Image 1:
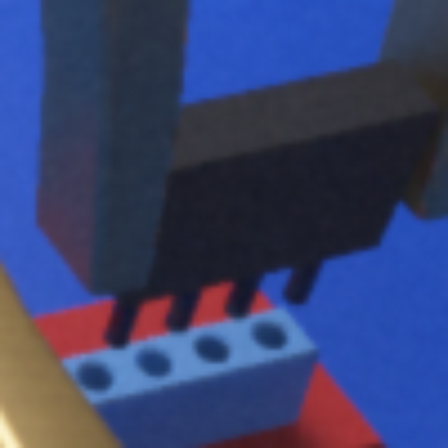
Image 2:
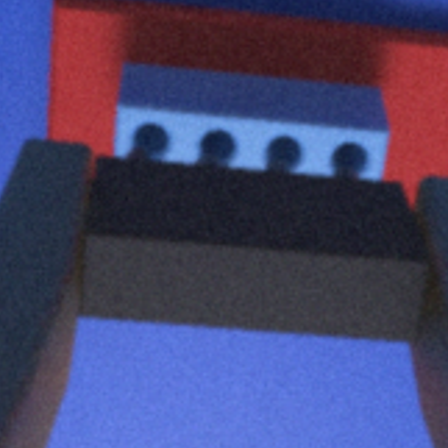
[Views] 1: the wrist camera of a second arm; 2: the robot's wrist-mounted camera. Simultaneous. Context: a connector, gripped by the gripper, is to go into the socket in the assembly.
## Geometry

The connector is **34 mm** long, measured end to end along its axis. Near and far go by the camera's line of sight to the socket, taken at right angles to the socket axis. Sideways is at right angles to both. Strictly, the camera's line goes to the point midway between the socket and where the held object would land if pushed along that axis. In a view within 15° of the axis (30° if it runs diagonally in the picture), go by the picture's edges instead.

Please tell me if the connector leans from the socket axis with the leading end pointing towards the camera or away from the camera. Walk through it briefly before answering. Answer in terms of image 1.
If it were straight, the connector would be seen about 48° from end-on
It's seen about 43° from end-on
Its back end leans 48 - 43 = 5° towards the camera, so its leading end points away from the camera
Final answer: Away
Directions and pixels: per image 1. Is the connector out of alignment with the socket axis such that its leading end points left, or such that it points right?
Left
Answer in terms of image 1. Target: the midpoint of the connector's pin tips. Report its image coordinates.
[206, 317]
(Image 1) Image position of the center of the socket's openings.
[185, 355]
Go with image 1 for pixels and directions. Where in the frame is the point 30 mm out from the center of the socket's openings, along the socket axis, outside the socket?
[235, 166]
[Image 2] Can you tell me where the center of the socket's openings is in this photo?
[251, 150]
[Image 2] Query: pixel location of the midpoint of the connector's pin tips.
[242, 169]
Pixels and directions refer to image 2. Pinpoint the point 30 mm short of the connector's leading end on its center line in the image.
[253, 272]
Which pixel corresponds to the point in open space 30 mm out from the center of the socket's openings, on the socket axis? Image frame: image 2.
[256, 275]
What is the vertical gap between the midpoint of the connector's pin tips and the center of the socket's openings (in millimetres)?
6.7 mm
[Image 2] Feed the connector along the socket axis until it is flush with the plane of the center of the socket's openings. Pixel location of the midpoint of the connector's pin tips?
[241, 144]
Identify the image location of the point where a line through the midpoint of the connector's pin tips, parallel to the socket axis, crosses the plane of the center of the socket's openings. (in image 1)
[196, 356]
